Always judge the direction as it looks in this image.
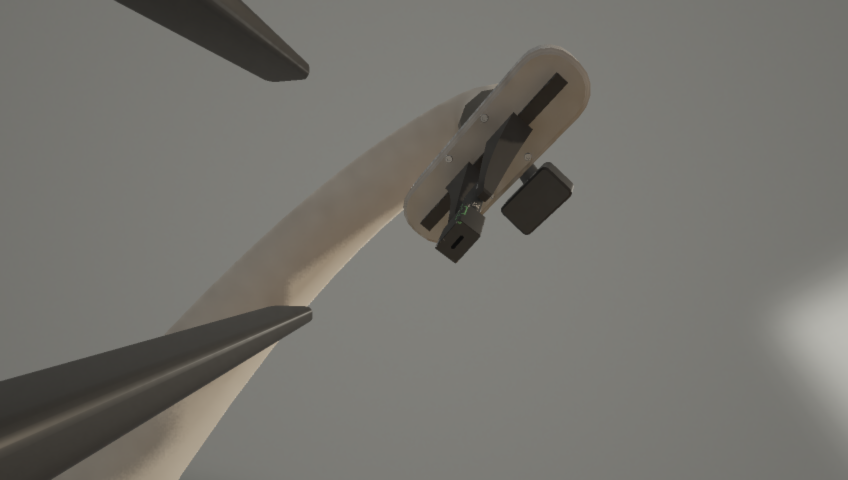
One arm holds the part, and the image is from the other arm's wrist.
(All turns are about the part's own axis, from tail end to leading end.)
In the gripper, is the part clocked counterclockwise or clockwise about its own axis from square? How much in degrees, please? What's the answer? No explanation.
3° counterclockwise
